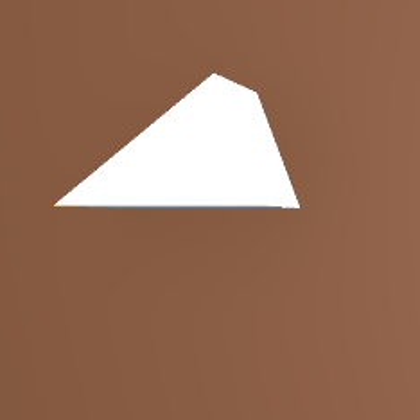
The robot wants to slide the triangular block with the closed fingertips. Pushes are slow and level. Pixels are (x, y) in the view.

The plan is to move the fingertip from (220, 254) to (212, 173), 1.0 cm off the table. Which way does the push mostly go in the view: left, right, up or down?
up

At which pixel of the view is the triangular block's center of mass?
(201, 166)

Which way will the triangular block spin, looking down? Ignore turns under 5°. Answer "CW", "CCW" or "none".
none
